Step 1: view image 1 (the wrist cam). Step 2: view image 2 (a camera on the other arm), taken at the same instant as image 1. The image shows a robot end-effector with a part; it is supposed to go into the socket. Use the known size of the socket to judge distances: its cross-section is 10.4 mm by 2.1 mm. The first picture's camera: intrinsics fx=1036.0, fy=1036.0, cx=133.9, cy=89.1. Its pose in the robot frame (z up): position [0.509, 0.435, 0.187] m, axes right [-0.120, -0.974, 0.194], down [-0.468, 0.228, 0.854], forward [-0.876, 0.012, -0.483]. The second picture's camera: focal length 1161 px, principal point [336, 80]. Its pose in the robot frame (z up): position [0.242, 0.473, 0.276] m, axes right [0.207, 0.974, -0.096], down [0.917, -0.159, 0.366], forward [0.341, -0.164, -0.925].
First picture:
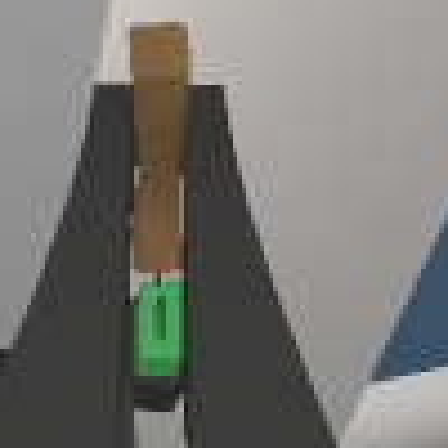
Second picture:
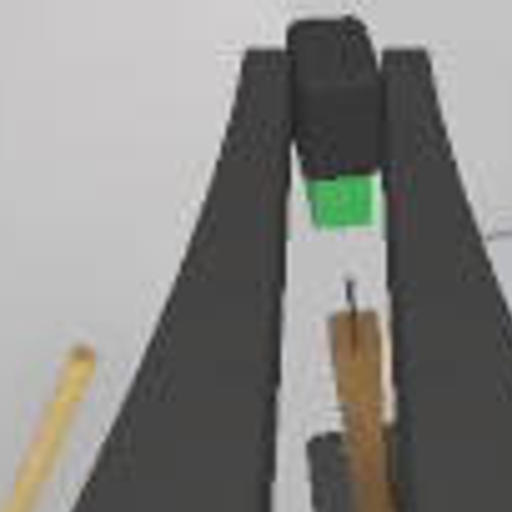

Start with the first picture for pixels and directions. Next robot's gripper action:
Tilt the part's back end 4° right, pivoting on its tip. Turn it 5° clockwise, as seen from its back end. Shift the part 2.3 mm right. Then push it straight in.
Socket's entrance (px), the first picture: [160, 317]
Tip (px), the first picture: [156, 270]
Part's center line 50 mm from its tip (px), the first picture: [158, 98]
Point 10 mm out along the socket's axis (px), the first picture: [165, 293]
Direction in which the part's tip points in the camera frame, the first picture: [0.01, 0.62, 0.78]
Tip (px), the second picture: [350, 292]
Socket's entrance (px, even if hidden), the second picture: [334, 195]
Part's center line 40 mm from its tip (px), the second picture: [367, 475]
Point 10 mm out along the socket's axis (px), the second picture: [335, 251]
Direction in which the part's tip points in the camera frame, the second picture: [-0.08, -0.86, -0.50]
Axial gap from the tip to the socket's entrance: 18.2 mm
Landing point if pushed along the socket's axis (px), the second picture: [350, 193]
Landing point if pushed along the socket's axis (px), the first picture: [148, 315]
